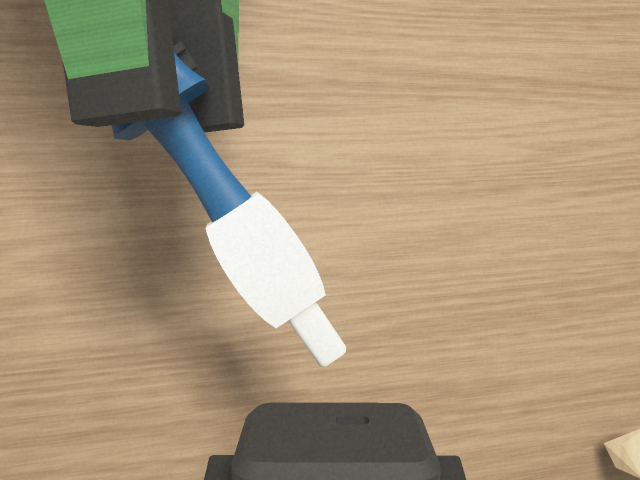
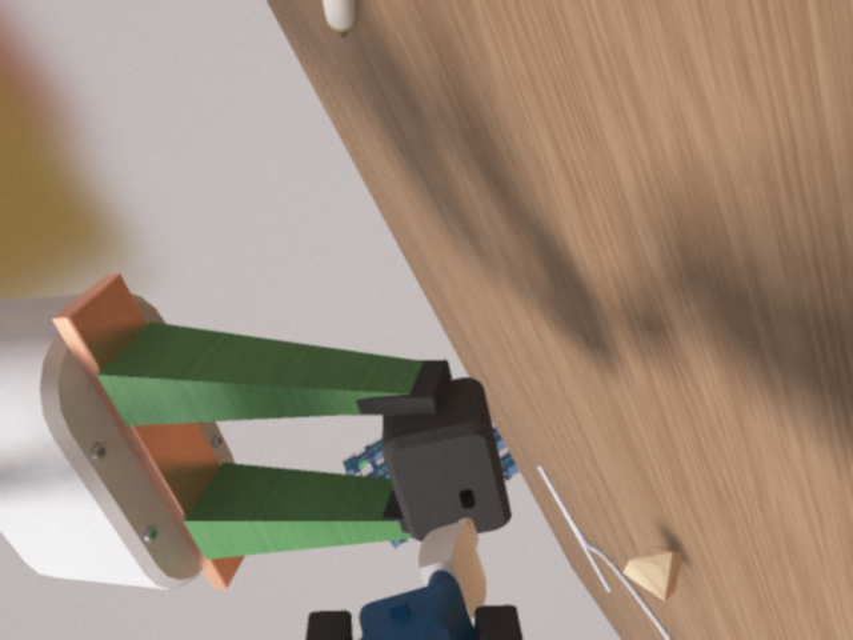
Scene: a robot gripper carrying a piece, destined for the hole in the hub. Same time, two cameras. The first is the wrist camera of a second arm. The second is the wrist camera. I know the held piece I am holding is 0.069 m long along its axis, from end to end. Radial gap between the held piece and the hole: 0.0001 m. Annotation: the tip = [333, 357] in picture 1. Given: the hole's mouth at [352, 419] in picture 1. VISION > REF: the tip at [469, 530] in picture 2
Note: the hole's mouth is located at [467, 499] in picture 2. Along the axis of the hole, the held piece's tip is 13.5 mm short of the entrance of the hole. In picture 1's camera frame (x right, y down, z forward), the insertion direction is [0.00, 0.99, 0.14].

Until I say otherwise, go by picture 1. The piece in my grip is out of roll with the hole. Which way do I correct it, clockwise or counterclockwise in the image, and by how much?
Clockwise, by 9°.
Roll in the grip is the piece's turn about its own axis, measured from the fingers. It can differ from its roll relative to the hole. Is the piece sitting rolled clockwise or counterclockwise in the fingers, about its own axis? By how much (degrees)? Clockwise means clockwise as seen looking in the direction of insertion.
counterclockwise, 19°
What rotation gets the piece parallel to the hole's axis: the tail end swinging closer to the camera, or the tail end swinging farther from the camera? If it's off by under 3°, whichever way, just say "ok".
farther
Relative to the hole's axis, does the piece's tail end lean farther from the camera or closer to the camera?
closer
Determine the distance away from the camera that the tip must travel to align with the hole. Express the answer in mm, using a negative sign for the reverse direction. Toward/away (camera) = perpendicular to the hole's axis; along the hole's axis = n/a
0.4
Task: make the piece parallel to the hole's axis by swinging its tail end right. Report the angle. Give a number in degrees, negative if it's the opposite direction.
32
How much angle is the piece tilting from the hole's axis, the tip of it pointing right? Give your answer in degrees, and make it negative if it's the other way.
32
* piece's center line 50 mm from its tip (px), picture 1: [186, 143]
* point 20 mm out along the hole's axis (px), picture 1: [352, 325]
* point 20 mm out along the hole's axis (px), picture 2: [476, 564]
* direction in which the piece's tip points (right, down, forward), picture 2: [0.18, -0.02, 0.98]
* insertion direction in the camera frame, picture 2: [-0.05, -0.52, 0.85]
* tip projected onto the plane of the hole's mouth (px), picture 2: [463, 488]
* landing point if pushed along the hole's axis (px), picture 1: [333, 420]
